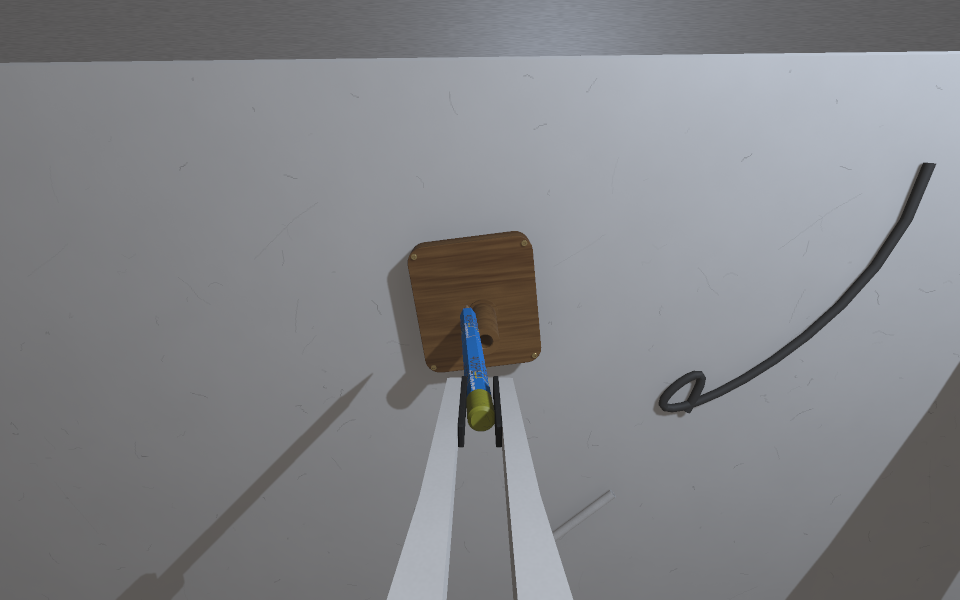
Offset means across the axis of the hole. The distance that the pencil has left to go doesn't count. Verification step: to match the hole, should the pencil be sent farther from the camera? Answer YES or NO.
YES
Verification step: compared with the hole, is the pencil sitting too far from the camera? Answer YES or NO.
NO
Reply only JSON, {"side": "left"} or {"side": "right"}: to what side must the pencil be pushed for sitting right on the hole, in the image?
{"side": "right"}
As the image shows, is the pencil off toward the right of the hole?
No
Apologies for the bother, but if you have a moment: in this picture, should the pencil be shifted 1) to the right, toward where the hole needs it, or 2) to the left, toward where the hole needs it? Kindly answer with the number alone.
1
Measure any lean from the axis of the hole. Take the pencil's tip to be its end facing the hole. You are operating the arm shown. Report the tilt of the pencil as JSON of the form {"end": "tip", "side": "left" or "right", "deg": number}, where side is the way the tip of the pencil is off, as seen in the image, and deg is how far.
{"end": "tip", "side": "left", "deg": 2.6}
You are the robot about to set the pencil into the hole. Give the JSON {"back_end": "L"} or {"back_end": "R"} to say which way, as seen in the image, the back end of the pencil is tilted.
{"back_end": "R"}
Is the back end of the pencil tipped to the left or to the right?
right
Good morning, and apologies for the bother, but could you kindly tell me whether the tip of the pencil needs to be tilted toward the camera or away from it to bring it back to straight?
Toward
